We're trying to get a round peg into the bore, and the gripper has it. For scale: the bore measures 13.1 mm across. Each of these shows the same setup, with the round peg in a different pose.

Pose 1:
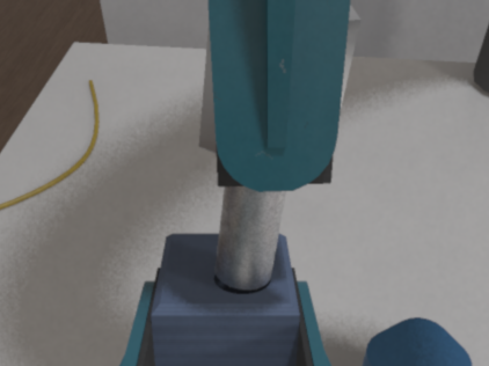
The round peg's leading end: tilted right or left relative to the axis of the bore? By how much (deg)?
left, 6 degrees
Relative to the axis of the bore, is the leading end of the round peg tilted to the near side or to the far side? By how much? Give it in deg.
far side, 5 degrees
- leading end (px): (242, 275)
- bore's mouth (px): (242, 278)
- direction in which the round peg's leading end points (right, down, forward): [-0.11, 0.79, 0.60]

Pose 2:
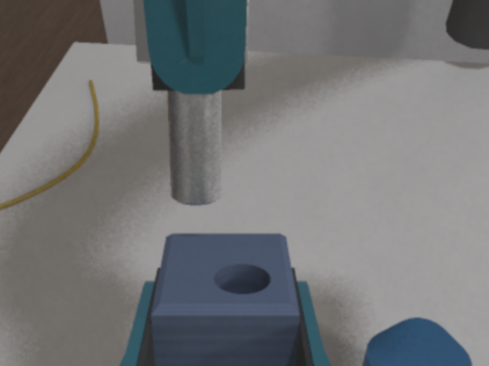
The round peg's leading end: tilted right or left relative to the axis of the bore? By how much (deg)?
left, 1 degree
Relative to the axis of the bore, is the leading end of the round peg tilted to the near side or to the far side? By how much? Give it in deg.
near side, 6 degrees
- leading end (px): (196, 198)
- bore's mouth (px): (242, 278)
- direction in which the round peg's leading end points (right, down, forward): [-0.01, 0.90, 0.43]

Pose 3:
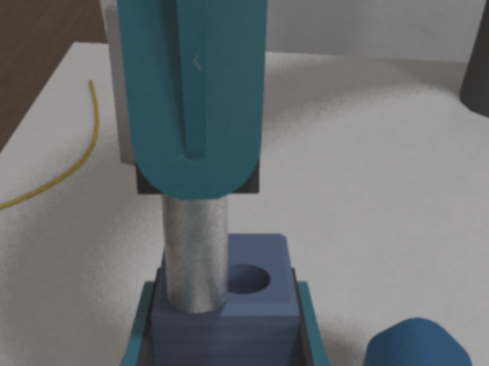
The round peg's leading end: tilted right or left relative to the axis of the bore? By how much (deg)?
0 degrees
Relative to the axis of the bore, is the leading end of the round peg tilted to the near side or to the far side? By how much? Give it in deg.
far side, 1 degree
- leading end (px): (198, 298)
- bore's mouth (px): (242, 278)
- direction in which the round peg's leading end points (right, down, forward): [0.00, 0.84, 0.55]

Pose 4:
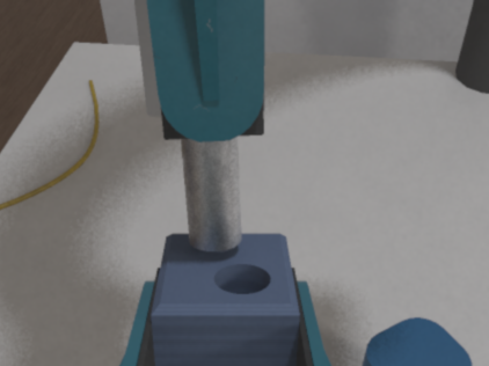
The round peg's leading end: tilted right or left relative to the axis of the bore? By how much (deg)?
right, 3 degrees
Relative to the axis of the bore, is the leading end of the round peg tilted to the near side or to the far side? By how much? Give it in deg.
near side, 2 degrees
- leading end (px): (215, 242)
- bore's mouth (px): (242, 278)
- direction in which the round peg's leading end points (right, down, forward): [0.04, 0.86, 0.50]

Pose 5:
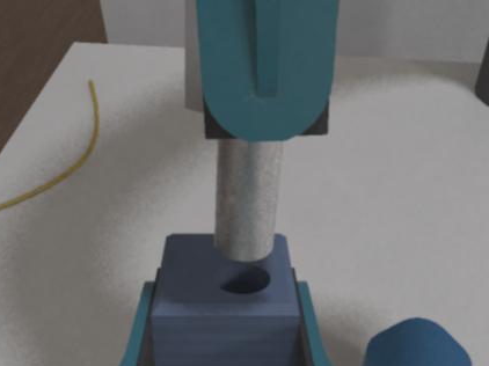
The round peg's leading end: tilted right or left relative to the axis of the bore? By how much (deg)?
left, 3 degrees
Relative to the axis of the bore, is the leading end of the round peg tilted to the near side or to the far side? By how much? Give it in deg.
far side, 5 degrees
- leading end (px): (243, 247)
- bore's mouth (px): (242, 278)
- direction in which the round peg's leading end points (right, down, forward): [-0.04, 0.80, 0.60]

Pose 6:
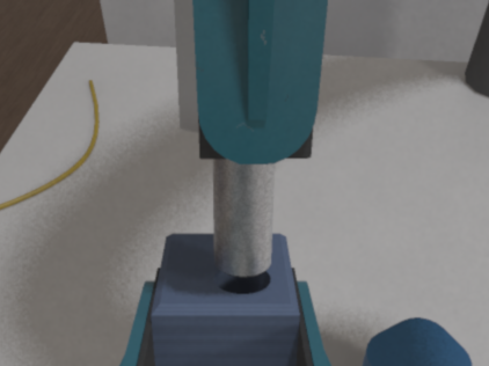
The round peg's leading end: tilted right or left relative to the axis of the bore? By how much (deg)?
0 degrees
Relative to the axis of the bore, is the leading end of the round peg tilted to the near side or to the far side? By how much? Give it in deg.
0 degrees
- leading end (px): (242, 264)
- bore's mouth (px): (242, 278)
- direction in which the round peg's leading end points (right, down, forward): [0.00, 0.85, 0.53]
